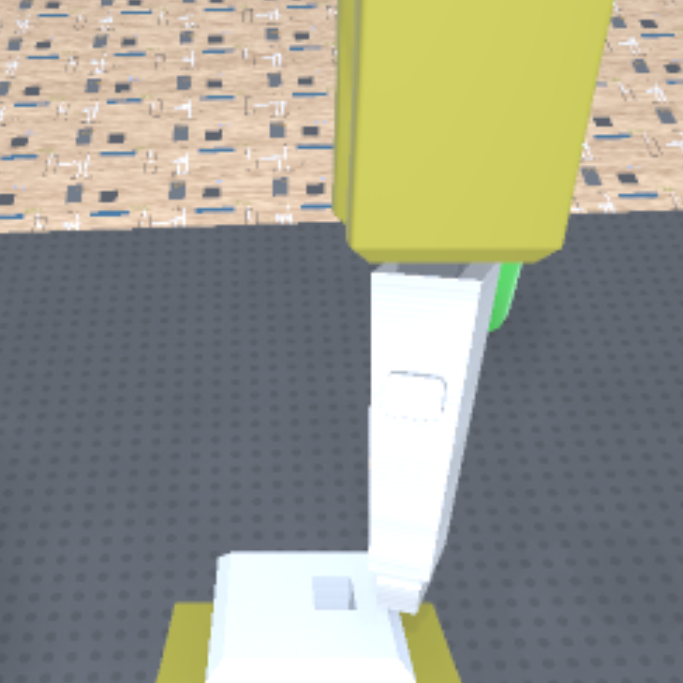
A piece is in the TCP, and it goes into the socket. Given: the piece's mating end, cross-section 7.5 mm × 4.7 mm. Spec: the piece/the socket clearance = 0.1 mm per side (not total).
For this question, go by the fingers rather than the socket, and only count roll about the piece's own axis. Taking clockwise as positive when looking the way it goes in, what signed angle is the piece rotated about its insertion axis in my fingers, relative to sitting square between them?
22°

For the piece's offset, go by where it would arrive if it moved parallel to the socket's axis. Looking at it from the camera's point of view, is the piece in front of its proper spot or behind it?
front

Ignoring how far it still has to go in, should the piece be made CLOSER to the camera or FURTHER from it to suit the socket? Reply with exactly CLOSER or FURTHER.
FURTHER

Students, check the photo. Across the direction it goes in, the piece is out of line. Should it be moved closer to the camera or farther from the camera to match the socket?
Farther

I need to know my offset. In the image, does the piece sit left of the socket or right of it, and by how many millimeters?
Right of it, 8.3 mm

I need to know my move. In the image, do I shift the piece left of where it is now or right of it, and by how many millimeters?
Left of it, 8.3 mm

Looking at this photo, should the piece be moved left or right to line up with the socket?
It should be moved left.

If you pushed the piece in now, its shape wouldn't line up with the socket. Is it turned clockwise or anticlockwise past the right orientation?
It's turned clockwise past it.

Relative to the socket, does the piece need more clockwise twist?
No.
